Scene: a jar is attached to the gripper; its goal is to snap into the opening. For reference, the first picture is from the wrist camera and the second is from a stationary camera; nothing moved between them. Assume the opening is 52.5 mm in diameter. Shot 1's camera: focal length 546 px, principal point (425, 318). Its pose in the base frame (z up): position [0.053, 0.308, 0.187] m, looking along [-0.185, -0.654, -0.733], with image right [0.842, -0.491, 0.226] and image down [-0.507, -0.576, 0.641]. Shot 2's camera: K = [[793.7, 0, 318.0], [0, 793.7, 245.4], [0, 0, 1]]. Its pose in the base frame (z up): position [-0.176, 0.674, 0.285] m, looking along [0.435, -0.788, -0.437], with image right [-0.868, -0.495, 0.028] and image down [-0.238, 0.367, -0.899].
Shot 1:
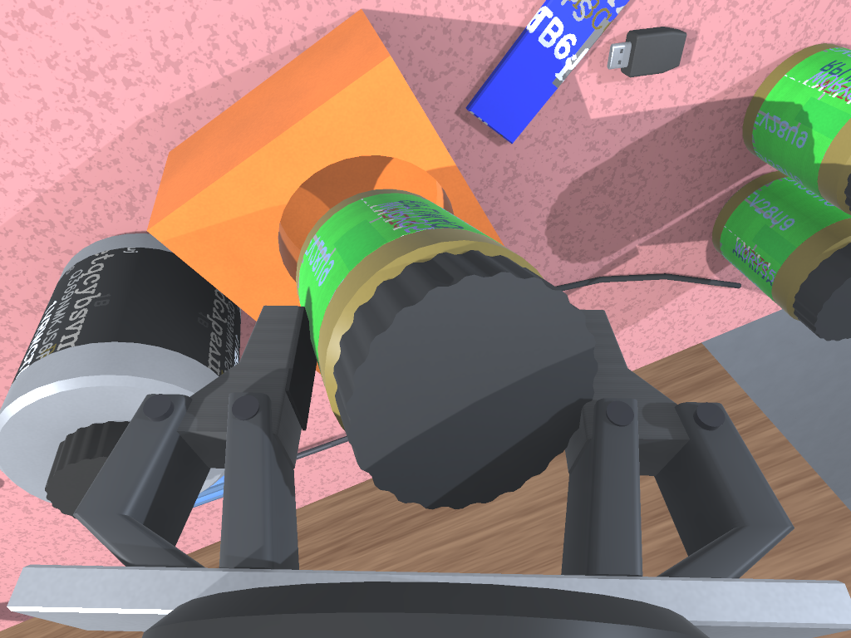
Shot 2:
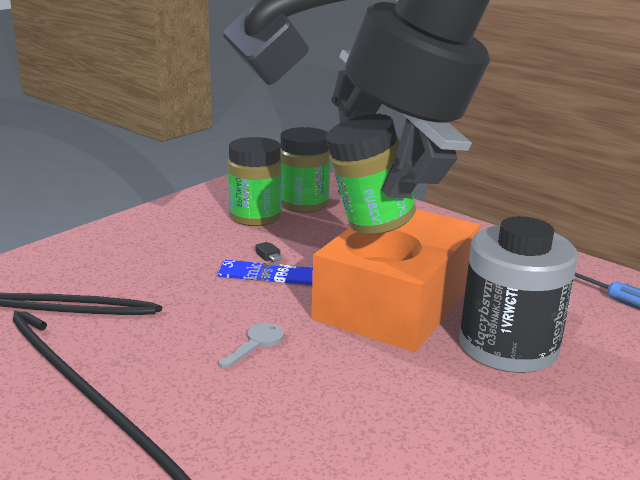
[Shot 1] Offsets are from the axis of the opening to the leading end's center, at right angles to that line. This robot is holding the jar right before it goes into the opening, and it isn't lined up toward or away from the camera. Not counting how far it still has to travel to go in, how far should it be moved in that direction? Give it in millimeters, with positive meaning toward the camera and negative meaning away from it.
-1 mm
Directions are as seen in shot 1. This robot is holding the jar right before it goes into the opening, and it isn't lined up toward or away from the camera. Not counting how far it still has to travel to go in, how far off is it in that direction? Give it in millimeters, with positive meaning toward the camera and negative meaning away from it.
+1 mm
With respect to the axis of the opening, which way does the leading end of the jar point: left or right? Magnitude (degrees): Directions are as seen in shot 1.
8° left
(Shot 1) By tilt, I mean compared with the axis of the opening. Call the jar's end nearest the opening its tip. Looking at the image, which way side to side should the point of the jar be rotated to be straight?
Right
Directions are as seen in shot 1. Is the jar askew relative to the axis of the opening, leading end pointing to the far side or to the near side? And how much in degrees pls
16° to the far side
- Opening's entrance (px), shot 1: (369, 239)
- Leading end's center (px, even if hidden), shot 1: (383, 274)
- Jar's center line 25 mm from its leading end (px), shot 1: (409, 308)
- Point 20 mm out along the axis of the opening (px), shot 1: (380, 279)
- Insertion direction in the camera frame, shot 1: [-0.23, -0.64, 0.73]
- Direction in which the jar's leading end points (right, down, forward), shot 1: [-0.31, -0.38, 0.87]
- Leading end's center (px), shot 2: (382, 217)
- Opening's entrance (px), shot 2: (383, 244)
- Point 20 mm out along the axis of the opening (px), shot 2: (385, 217)
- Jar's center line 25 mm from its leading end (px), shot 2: (374, 185)
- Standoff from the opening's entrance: 20 mm
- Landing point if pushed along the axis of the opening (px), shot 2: (381, 244)
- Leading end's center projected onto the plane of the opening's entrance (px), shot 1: (371, 235)
